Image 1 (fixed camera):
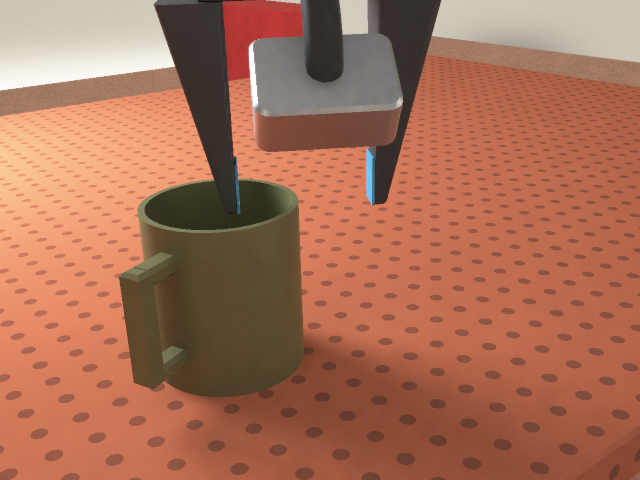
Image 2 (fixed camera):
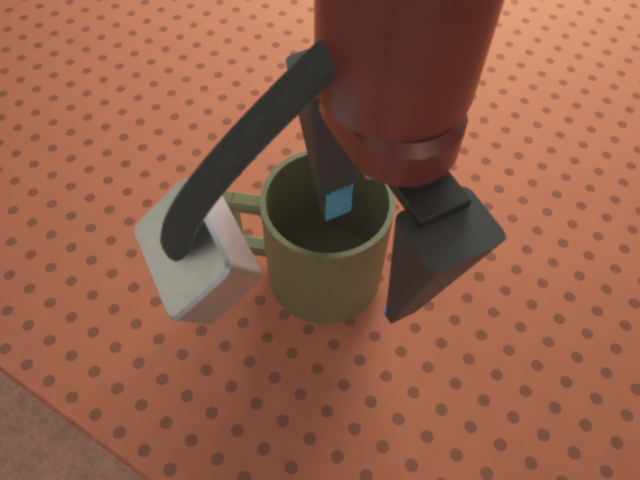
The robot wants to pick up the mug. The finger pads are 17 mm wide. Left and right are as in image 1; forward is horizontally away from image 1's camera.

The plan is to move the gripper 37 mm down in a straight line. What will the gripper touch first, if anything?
Nothing
